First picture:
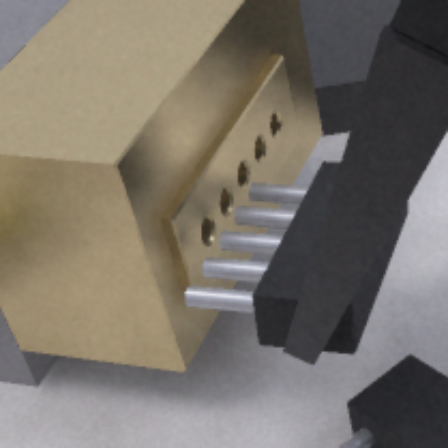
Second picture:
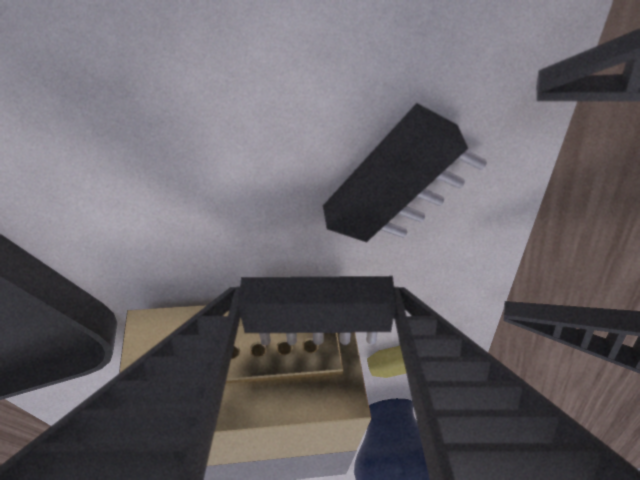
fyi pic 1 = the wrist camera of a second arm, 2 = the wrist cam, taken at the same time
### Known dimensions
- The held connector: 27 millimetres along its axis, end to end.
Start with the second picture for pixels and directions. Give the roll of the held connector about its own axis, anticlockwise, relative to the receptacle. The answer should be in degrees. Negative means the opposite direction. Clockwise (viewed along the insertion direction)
-7
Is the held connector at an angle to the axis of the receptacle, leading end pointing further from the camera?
No
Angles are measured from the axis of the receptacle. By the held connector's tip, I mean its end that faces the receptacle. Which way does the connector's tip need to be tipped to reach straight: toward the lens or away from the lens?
Away from the lens, by 2°.
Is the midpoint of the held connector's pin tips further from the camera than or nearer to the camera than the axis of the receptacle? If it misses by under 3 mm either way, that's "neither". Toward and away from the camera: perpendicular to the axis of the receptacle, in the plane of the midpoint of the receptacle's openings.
neither
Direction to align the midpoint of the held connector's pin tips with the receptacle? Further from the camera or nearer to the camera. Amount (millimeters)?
Nearer, 2.4 mm
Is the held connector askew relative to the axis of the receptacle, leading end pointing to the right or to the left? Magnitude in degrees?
Right, 5°
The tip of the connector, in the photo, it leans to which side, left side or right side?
right
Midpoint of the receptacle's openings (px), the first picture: [244, 174]
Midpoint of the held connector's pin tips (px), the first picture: [222, 240]
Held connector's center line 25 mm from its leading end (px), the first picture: [373, 253]
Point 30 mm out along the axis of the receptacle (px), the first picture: [409, 189]
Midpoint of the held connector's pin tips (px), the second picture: [318, 340]
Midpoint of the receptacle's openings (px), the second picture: [258, 349]
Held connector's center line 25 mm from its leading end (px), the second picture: [317, 293]
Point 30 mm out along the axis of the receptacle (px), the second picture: [256, 297]
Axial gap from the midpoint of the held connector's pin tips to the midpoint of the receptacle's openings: 3.5 mm
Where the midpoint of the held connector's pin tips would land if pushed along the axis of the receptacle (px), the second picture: [317, 345]
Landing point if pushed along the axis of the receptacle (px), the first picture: [202, 238]
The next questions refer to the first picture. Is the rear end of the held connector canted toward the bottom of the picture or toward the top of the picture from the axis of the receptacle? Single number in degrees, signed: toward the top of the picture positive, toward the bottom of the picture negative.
1
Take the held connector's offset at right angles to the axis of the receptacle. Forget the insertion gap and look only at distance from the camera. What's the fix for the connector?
Move it away from the camera.
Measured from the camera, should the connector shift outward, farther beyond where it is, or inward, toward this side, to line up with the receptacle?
Outward
